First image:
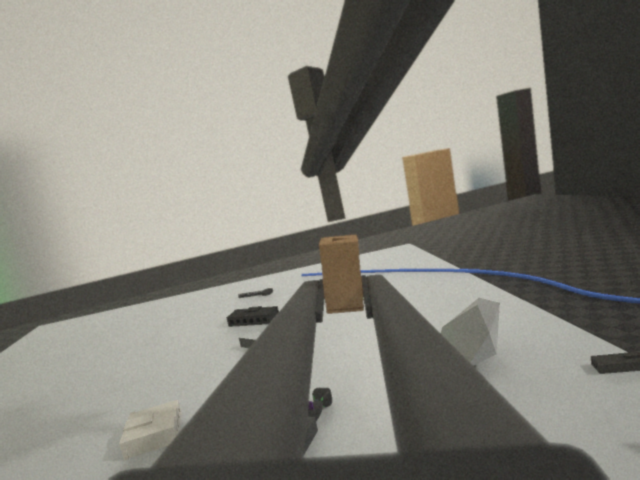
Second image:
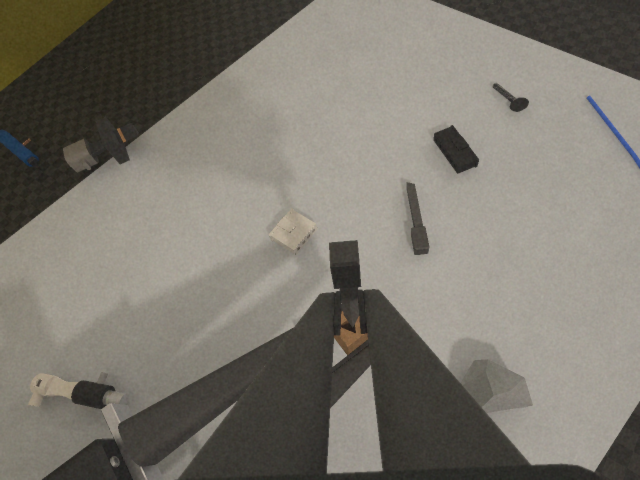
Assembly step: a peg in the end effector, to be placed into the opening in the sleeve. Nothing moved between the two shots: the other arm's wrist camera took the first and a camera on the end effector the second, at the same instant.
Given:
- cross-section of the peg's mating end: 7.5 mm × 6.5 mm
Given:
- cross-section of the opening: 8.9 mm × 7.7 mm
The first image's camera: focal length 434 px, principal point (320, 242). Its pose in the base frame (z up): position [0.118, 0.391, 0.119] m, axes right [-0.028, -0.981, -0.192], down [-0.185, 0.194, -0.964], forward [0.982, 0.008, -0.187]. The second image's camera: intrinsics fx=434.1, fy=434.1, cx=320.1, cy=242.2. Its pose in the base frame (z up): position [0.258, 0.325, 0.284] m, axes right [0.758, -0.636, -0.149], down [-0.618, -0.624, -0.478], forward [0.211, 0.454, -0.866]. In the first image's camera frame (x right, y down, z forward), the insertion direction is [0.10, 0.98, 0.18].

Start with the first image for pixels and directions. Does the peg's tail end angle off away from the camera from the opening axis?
Yes

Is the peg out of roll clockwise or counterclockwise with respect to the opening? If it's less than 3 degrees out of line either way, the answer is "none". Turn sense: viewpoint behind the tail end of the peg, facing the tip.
Clockwise

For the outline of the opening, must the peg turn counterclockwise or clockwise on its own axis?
Counterclockwise

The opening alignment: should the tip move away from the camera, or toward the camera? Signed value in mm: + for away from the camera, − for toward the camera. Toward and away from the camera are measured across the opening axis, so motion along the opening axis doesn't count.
-1.6

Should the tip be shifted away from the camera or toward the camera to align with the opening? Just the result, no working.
Toward

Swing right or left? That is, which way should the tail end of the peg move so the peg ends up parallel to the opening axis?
Right

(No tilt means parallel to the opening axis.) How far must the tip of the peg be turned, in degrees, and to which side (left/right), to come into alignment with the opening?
6.6 degrees, left
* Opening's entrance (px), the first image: (338, 239)
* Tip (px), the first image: (337, 220)
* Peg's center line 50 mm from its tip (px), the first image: (309, 94)
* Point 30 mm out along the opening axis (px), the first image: (331, 163)
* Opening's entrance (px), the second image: (349, 325)
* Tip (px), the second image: (352, 319)
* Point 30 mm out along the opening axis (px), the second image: (347, 306)
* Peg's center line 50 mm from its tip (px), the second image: (345, 265)
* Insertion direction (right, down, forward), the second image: [0.08, 0.43, 0.90]
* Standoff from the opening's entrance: 7.4 mm
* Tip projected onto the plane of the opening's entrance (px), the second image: (352, 323)
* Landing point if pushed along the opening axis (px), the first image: (338, 238)

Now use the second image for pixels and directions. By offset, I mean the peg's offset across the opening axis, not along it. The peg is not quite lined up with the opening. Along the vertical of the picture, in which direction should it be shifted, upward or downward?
Downward

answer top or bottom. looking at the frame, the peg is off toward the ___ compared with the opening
top
